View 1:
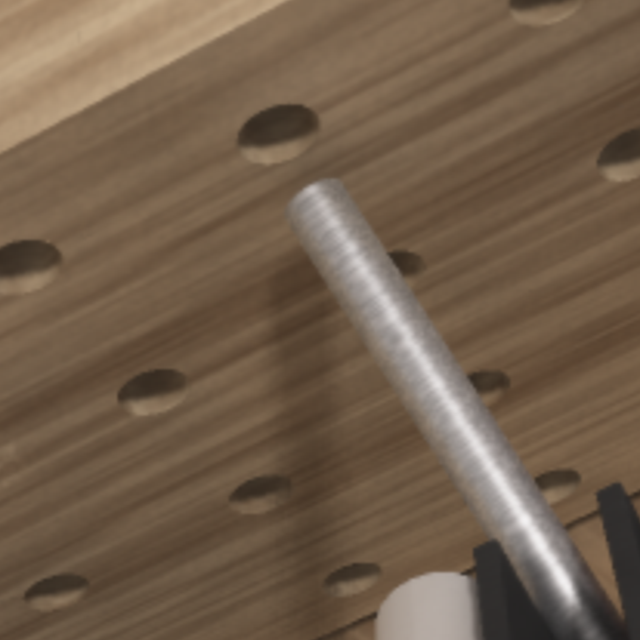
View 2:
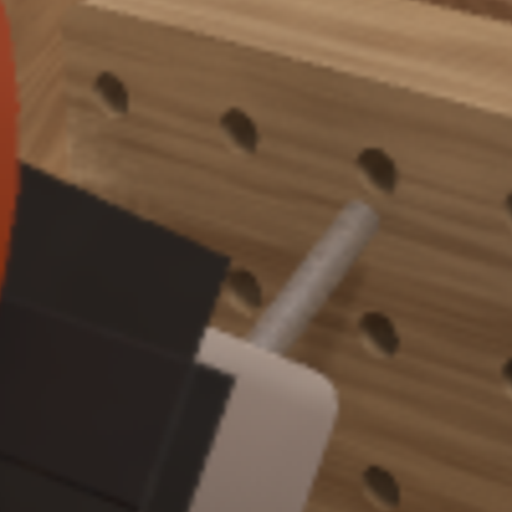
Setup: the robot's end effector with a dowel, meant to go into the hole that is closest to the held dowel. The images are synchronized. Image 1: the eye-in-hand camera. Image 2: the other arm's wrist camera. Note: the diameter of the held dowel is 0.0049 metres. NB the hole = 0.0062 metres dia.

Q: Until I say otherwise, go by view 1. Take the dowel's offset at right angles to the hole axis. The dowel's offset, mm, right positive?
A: 1 mm
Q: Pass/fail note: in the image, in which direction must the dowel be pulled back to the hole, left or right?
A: Left
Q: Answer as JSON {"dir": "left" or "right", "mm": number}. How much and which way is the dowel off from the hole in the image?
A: {"dir": "right", "mm": 1}
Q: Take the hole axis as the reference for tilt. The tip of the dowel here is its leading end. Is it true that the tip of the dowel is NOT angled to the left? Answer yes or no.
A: no
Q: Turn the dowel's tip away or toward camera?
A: away
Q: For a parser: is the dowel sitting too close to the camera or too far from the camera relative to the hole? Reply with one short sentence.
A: It is too far from the camera.
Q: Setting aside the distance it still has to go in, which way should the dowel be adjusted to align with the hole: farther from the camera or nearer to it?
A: Nearer
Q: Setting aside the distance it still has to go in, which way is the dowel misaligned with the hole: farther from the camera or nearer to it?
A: Farther
